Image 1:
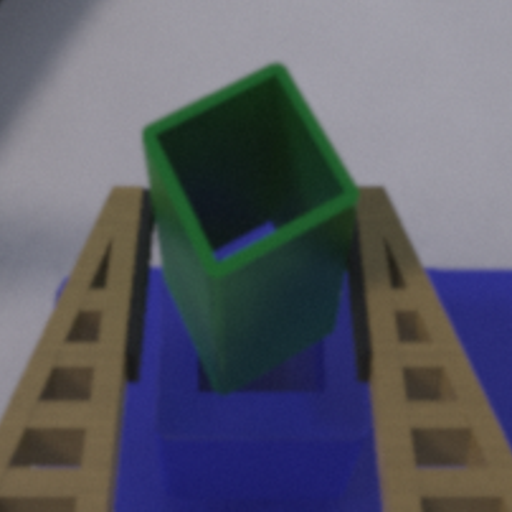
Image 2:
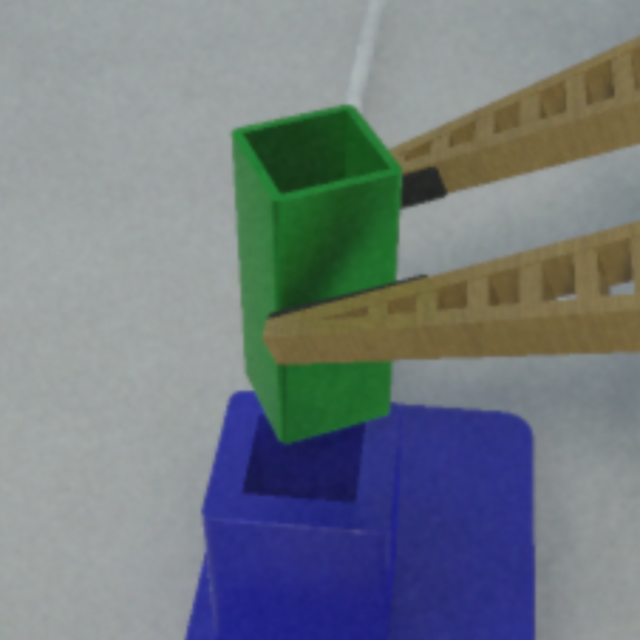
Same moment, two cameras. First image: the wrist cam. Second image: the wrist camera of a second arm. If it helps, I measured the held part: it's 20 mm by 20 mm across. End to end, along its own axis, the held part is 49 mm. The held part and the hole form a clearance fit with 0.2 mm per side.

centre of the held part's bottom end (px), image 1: (248, 298)
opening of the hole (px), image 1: (261, 322)
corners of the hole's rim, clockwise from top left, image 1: (200, 258), (320, 259), (326, 392), (197, 391)
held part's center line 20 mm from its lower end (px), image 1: (248, 251)
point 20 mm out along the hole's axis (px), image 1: (265, 279)
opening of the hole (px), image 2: (305, 456)
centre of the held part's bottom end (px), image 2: (316, 389)
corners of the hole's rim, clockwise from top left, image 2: (259, 413), (365, 422), (355, 503), (241, 493)
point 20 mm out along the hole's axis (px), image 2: (303, 376)
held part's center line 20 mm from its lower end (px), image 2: (315, 301)
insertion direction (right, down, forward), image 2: [0.03, 0.76, 0.65]
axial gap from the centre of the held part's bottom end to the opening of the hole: 19.5 mm
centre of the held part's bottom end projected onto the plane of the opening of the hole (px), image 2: (317, 467)
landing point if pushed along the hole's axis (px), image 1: (245, 339)

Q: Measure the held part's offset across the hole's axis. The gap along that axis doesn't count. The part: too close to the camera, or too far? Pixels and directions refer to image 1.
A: Too close

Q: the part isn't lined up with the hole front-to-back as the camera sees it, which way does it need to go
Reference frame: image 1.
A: back, away from the camera

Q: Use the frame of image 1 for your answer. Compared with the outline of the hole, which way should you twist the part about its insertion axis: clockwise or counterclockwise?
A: Twist it clockwise.

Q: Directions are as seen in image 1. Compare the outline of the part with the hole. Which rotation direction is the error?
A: Counterclockwise

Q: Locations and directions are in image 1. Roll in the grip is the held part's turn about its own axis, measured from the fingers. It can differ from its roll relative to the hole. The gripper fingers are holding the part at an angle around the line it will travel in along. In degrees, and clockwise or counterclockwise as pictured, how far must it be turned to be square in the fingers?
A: 28 degrees, clockwise

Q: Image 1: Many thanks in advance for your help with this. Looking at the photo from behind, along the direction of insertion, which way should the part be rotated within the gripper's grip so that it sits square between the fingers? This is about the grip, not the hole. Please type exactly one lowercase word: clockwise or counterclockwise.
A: clockwise

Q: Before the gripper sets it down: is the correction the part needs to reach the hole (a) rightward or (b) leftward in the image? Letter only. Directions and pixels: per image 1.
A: a

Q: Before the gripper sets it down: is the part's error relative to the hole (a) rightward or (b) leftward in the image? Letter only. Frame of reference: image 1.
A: b

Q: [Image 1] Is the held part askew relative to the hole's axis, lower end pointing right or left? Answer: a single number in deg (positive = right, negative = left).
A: 1

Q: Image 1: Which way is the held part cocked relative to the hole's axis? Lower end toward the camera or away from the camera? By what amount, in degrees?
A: away, 1°

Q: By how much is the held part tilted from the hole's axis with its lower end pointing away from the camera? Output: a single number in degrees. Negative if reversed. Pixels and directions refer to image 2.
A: 1
